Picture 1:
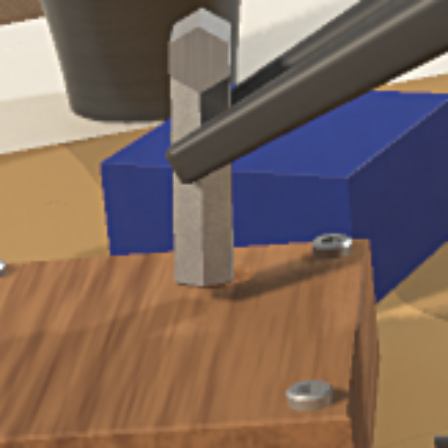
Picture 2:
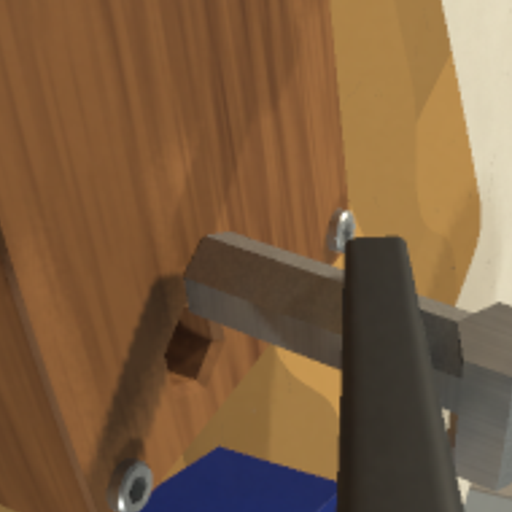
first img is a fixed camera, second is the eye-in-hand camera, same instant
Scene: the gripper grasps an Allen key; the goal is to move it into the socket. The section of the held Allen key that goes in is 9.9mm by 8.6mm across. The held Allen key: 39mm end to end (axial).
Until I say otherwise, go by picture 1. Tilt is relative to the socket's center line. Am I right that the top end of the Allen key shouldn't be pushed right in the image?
Yes
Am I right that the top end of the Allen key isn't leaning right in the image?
No
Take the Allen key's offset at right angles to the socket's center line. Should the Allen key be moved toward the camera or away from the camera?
away from the camera
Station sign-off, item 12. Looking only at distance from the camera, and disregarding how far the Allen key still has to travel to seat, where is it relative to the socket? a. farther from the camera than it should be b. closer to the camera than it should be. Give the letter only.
b
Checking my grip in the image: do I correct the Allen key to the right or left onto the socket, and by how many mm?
Right, 2.1 mm
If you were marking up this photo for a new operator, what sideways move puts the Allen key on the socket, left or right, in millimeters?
Right, 2.1 mm
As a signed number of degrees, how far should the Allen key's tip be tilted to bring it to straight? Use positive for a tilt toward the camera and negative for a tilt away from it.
-5°
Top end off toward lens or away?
away
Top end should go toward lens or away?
toward
